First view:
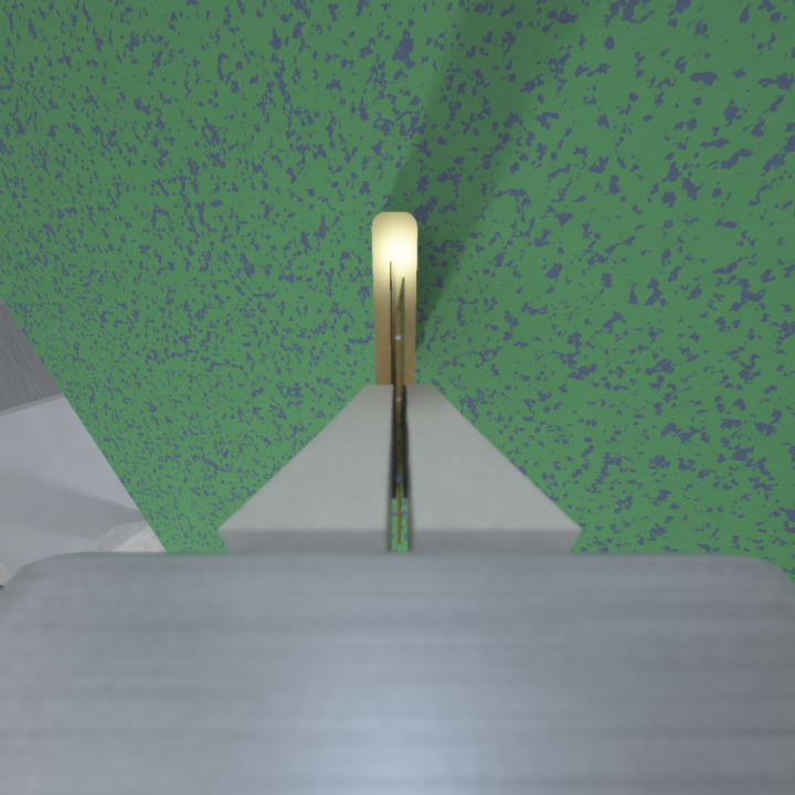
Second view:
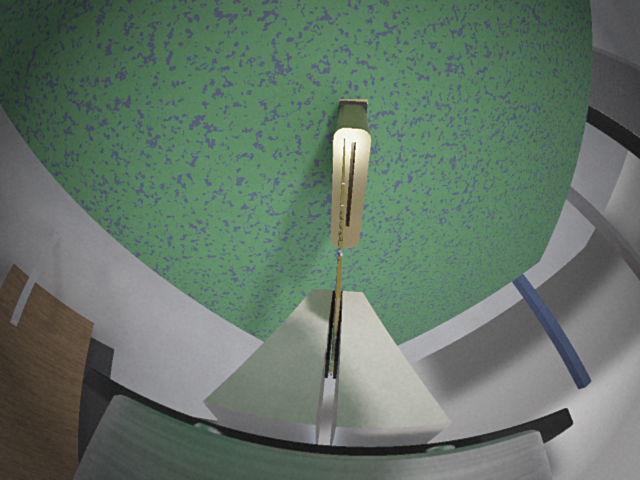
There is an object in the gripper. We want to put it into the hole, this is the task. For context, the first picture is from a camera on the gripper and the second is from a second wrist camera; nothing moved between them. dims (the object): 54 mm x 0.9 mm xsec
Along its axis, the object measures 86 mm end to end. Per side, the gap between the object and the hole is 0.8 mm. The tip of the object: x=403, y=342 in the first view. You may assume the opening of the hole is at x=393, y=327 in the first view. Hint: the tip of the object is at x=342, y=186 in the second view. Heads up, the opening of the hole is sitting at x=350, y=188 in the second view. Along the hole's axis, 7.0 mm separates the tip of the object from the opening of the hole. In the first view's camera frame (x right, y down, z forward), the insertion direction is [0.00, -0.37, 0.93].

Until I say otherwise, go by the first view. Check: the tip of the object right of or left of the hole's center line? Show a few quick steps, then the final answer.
Tip at x=403, y=342, hole at x=393, y=327
Gap along the axis ≈ 7.0 mm
Pushed straight in, it lands at x=403, y=338
Its miss has a component of 10.1 px right
Scale that way ≈ 2.23 px/mm
Offset = 10.1 / 2.23 = 4.5 mm
Answer: right

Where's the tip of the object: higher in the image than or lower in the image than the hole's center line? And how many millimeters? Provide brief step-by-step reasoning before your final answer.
Tip at x=403, y=342, hole at x=393, y=327
Gap along the axis ≈ 7.0 mm
Pushed straight in, it lands at x=403, y=338
Its miss has a component of 11.3 px down in the image
Scale that way ≈ 2.21 px/mm
Offset = 11.3 / 2.21 = 5.1 mm
Answer: lower, 5.1 mm
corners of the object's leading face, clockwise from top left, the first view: x=402, y=280, x=404, y=280, x=404, y=397, x=402, y=397
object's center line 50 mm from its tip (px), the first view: x=401, y=383
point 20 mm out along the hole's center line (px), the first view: x=392, y=337
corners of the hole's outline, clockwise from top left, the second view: x=351, y=141, x=356, y=141, x=349, y=226, x=345, y=226
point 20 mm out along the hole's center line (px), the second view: x=349, y=209
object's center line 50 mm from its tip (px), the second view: x=338, y=257
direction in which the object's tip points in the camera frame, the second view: [0.06, -0.68, 0.73]
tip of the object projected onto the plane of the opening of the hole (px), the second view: x=342, y=180

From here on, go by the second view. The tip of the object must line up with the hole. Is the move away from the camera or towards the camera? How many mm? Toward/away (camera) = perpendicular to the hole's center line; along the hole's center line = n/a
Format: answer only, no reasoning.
away, 5.1 mm

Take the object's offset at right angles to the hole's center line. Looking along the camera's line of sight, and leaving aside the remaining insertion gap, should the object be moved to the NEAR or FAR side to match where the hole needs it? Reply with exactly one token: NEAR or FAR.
FAR
